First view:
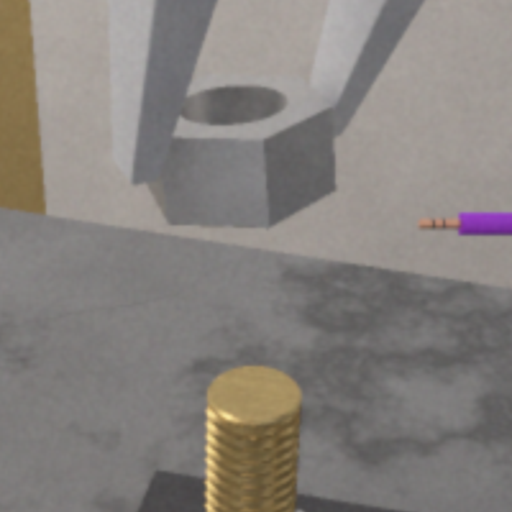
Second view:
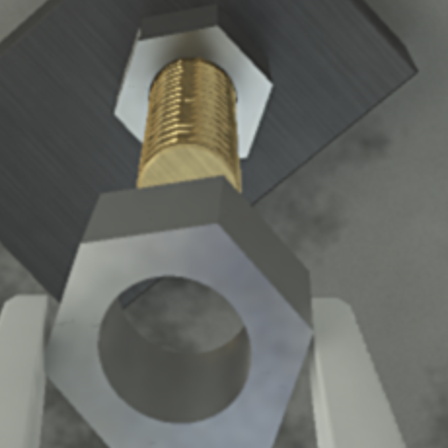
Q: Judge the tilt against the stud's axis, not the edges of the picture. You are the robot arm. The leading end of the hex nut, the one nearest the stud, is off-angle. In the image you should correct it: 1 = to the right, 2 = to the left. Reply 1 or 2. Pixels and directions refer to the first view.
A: 2
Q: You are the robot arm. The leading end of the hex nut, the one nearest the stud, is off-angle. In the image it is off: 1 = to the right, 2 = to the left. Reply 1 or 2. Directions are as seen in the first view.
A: 1
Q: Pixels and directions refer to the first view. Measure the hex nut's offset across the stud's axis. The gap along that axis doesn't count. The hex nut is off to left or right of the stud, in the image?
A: Left
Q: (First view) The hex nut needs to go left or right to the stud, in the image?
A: Right
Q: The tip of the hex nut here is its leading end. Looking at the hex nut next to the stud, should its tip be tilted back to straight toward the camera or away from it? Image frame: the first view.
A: Its tip should be tilted back away from the camera.
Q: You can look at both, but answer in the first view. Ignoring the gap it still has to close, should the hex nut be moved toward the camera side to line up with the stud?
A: Yes
